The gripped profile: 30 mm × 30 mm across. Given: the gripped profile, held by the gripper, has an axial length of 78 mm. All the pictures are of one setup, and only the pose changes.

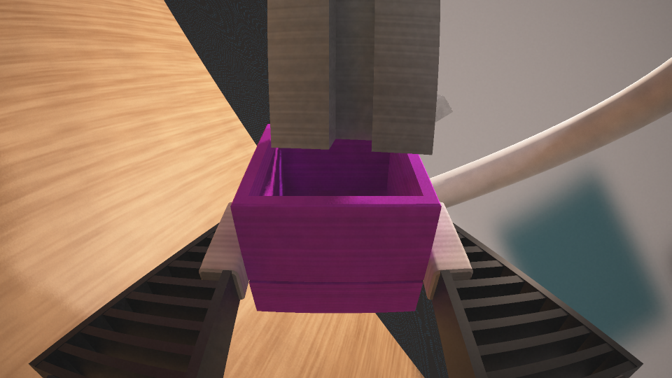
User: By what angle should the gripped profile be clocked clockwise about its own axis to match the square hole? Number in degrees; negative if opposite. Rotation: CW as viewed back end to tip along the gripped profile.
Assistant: -8

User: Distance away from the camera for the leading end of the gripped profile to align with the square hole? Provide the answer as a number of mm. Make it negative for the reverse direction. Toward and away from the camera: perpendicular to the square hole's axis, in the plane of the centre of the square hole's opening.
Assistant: -0.8
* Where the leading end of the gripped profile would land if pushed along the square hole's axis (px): [356, 153]

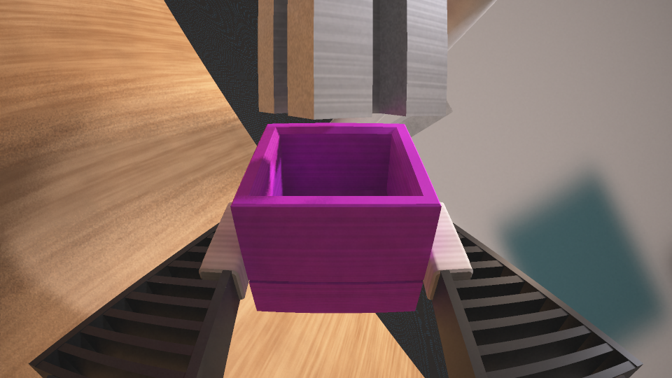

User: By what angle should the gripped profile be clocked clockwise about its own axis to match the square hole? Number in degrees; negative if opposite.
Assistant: +30

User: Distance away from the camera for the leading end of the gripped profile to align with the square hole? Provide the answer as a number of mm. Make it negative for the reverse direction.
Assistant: -0.1
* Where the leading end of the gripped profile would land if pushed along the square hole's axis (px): [345, 154]
